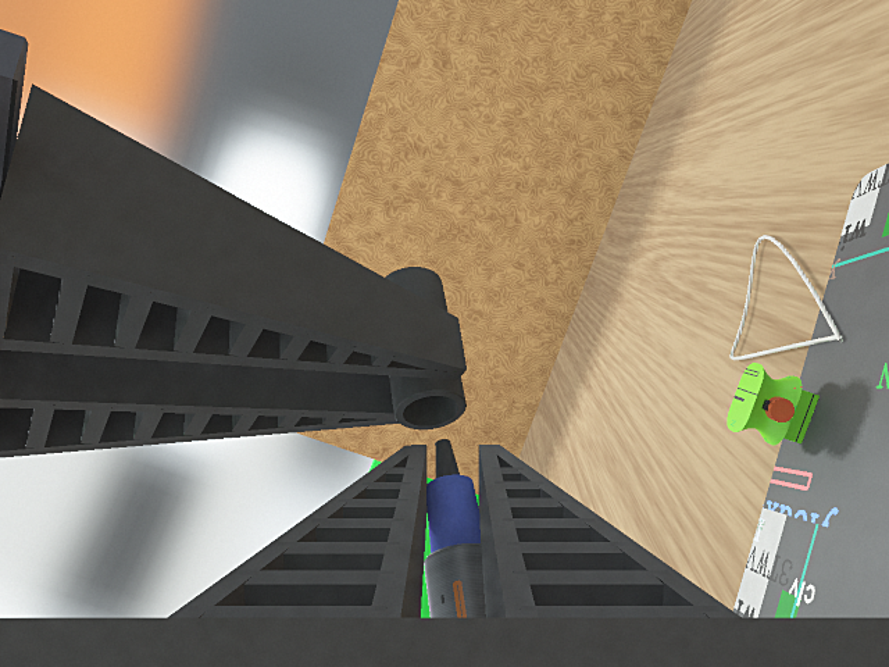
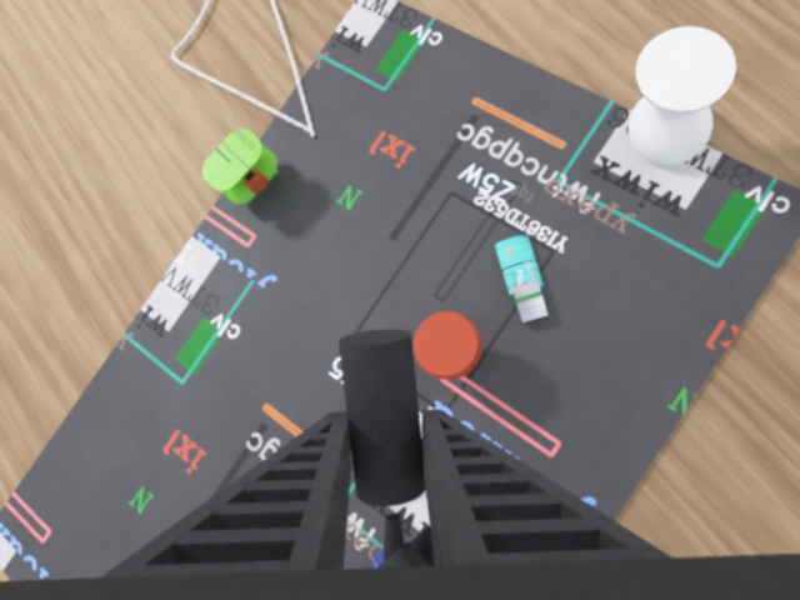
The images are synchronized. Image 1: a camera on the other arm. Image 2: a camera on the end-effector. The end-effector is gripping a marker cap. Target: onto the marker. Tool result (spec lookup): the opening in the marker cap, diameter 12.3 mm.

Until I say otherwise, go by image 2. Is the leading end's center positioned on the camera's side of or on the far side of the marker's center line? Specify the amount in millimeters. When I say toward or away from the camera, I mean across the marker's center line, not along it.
2.0 mm to the camera's side
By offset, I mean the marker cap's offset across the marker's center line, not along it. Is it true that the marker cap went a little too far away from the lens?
No
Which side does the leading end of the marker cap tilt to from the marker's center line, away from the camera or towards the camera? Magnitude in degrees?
0 deg
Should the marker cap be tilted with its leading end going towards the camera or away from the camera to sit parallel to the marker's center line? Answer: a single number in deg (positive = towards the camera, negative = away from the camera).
0
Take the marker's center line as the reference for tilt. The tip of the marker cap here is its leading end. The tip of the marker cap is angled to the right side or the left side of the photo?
It is angled to the right side.
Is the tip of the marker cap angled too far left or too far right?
Too far right
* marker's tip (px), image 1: x=442, y=442
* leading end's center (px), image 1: x=430, y=411
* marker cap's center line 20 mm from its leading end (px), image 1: x=418, y=339
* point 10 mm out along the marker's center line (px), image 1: x=436, y=402
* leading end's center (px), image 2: x=391, y=490
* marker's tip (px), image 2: x=392, y=517
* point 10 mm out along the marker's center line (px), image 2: x=390, y=476
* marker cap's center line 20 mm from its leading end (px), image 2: x=382, y=407
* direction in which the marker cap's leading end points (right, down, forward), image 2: [0.10, 0.98, 0.15]
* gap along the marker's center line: 7.4 mm
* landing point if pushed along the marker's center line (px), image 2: x=393, y=521
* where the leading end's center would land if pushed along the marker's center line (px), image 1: x=435, y=441
